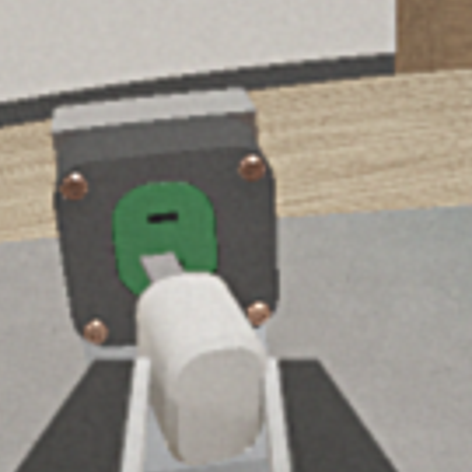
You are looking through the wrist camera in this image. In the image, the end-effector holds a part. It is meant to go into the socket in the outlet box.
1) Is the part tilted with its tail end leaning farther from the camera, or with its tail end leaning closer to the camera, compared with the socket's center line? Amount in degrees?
Farther, 5 degrees
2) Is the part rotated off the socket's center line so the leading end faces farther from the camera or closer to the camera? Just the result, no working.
Closer
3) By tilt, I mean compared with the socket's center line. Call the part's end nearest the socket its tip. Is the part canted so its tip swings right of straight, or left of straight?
Left
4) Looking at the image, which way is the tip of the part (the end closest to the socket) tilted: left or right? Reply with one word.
left
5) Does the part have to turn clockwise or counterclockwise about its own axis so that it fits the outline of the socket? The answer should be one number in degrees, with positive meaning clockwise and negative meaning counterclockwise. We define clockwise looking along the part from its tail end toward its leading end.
-4
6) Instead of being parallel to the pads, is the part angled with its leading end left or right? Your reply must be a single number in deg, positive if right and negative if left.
-17
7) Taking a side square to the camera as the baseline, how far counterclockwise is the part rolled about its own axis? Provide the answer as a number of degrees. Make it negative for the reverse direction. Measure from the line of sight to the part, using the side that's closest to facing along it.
-22
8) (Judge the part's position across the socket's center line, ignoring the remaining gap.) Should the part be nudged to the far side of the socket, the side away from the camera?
Yes
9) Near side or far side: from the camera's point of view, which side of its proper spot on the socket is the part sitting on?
Near side
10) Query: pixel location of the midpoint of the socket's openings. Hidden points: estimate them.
(165, 242)
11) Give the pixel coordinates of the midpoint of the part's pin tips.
(157, 285)
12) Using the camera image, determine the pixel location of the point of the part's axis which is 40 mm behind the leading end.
(218, 406)
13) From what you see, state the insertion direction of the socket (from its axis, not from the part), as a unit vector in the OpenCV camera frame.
[-0.12, -0.48, 0.87]
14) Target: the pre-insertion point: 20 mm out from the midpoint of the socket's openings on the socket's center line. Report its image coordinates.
(172, 281)
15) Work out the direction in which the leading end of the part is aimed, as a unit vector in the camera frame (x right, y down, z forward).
[-0.29, -0.51, 0.81]
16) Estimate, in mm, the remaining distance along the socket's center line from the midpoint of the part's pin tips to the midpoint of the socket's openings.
28.2 mm
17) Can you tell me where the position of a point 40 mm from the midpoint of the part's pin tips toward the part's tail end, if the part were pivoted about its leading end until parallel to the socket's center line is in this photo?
(173, 400)
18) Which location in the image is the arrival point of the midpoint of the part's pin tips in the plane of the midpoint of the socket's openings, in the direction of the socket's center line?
(149, 230)
